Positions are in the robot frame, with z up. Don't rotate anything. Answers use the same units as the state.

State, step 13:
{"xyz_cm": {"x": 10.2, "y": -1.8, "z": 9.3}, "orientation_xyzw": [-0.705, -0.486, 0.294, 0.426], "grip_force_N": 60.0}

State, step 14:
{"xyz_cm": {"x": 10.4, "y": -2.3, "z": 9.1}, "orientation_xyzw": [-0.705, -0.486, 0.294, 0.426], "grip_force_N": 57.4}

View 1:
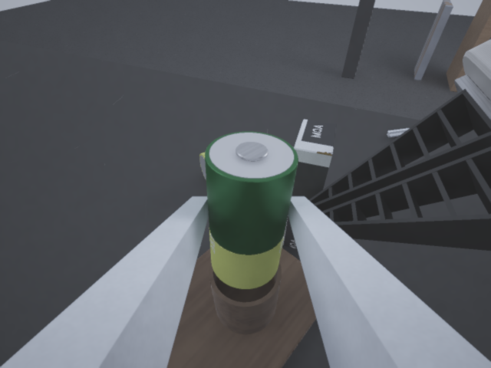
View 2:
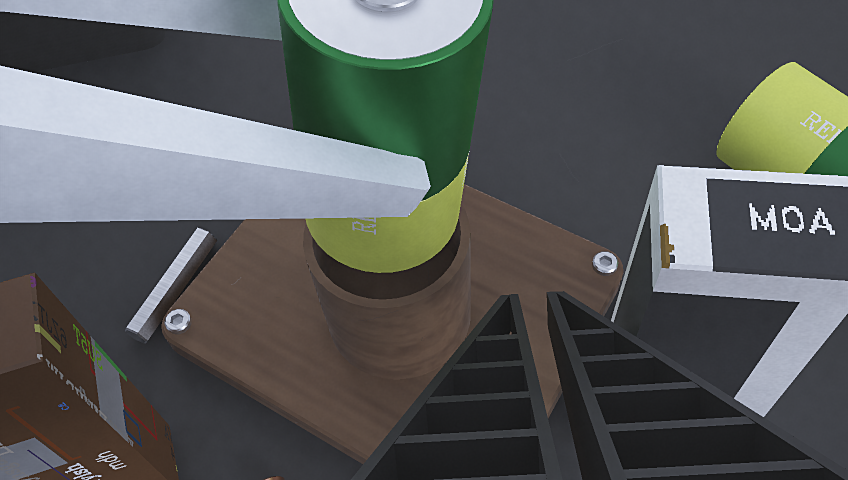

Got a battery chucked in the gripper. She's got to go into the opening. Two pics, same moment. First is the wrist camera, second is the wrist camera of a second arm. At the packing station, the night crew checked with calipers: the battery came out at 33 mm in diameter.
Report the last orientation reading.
[-0.705, -0.486, 0.294, 0.426]
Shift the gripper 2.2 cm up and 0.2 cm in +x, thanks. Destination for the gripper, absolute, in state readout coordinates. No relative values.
{"x": 10.6, "y": -2.3, "z": 11.3}
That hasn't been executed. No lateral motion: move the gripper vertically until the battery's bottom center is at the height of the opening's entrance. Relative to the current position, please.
{"x": 0.0, "y": 0.0, "z": -1.1}
